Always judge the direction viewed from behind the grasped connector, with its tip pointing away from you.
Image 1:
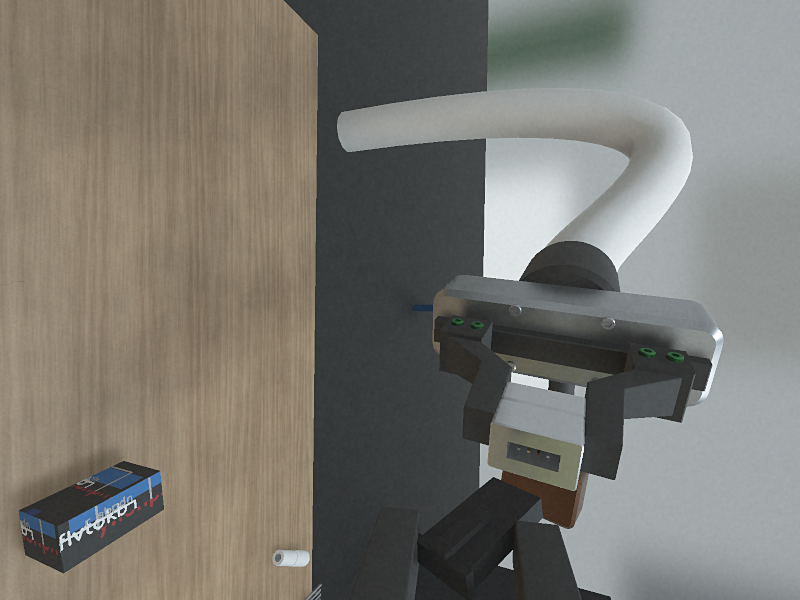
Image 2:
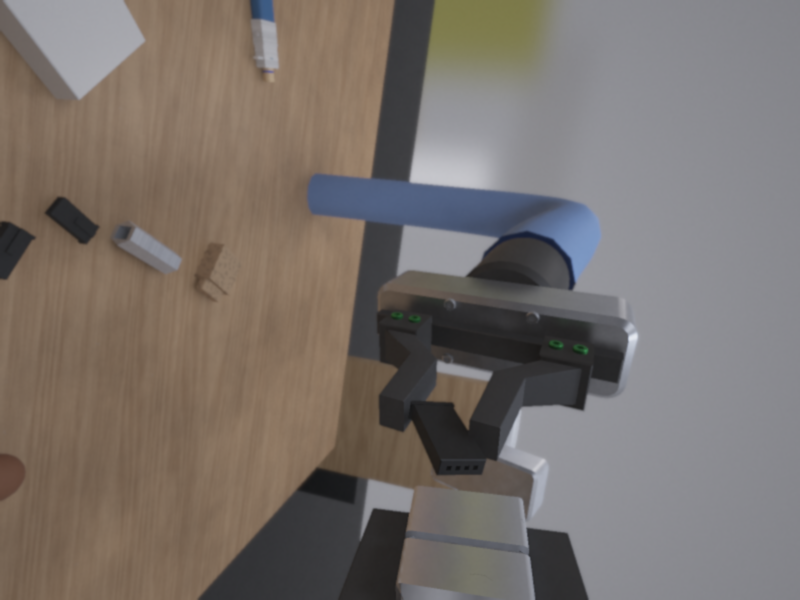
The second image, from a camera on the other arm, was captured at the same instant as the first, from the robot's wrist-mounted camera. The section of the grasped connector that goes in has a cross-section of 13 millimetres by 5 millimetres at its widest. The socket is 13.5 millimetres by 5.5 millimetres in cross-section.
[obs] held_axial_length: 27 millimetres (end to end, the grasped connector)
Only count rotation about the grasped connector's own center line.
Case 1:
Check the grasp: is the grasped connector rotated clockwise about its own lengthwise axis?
No
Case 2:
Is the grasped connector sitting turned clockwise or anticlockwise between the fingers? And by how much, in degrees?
Anticlockwise, 10 degrees
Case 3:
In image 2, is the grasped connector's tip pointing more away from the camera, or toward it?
Toward
